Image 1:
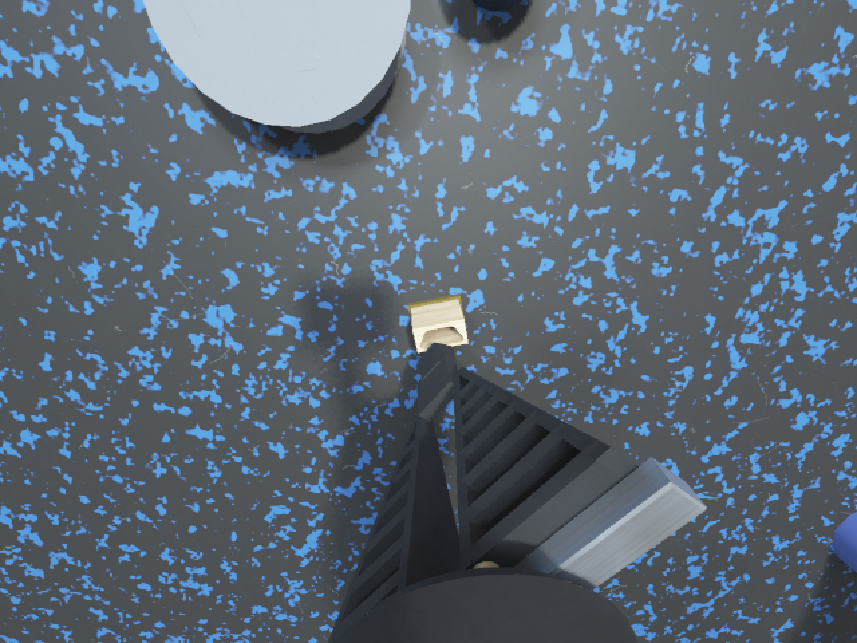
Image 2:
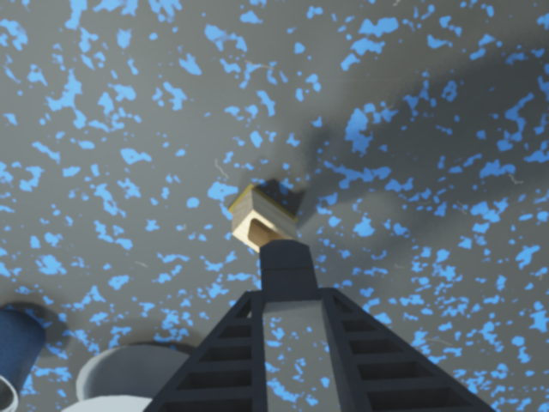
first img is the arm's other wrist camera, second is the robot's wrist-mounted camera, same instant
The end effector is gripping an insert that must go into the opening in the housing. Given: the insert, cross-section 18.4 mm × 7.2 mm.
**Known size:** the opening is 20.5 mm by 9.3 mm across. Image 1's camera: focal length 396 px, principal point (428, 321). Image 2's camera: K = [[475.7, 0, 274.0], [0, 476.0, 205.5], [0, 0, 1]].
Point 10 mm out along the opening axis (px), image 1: (442, 348)
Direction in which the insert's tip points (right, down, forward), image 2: [-0.05, -0.42, 0.91]
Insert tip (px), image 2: (282, 242)
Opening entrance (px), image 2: (267, 239)
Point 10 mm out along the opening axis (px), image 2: (268, 251)
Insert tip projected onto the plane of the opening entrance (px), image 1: (432, 345)
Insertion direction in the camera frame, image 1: [-0.06, -0.45, 0.89]
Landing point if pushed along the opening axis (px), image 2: (281, 239)

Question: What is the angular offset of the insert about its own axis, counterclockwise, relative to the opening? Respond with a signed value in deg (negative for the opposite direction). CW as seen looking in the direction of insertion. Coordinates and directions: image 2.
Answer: +41

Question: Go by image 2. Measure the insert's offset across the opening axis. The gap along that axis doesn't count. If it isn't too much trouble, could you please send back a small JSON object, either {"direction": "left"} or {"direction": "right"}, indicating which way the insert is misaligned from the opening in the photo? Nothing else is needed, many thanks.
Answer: {"direction": "right"}

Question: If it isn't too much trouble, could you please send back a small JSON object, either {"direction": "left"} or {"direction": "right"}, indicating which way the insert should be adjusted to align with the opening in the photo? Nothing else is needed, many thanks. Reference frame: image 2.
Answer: {"direction": "left"}
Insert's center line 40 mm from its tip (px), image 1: (439, 399)
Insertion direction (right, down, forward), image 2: [-0.08, -0.39, 0.92]

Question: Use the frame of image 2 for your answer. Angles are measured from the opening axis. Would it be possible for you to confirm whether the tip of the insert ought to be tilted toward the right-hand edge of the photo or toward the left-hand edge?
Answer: It ought to be tilted toward the left-hand edge.

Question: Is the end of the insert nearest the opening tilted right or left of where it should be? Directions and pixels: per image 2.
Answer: right
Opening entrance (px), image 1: (440, 336)

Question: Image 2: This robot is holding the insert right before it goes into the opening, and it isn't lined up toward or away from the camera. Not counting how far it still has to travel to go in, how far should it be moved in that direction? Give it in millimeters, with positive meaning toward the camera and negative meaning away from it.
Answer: +1.2 mm

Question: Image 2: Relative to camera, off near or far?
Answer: Far
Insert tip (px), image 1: (432, 347)
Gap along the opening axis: 2.4 mm

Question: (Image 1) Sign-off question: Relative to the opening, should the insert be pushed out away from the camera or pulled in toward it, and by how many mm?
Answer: In toward the camera, 3.6 mm

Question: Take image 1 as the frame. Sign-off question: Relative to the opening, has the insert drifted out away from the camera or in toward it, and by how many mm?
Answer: Out away from the camera, 3.6 mm
